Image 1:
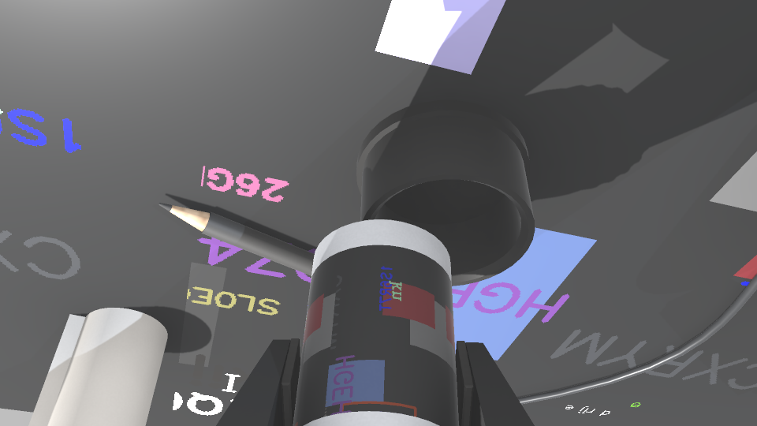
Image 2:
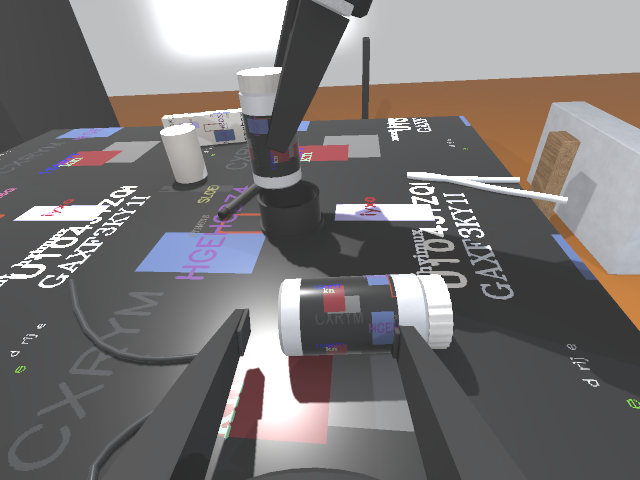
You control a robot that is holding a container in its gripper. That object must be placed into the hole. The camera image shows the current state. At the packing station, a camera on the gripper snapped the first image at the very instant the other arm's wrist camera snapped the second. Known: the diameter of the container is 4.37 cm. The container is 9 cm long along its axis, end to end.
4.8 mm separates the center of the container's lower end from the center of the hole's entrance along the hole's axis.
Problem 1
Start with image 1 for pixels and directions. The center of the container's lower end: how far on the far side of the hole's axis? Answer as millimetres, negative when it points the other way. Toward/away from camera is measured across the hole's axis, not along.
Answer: 5.6

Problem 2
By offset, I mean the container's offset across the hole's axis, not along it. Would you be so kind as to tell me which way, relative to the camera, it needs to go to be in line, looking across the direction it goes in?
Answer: Toward the camera

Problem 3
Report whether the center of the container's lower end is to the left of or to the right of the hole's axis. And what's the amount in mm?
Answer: 20.9 mm left
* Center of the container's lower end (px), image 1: (382, 260)
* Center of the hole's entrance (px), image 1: (446, 235)
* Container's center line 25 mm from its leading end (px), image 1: (379, 326)
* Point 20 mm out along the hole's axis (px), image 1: (450, 287)
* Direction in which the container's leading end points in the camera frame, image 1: [0.03, -0.74, 0.67]
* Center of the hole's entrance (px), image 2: (288, 193)
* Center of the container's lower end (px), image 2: (278, 179)
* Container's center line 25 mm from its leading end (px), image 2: (274, 153)
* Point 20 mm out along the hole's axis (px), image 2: (285, 172)
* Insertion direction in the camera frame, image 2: [0.06, 0.80, 0.59]
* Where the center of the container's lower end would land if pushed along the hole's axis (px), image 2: (278, 184)
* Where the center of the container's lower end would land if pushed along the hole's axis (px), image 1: (382, 248)

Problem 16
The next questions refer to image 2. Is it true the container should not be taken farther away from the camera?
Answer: Yes

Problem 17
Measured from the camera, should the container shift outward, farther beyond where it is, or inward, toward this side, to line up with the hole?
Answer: Inward
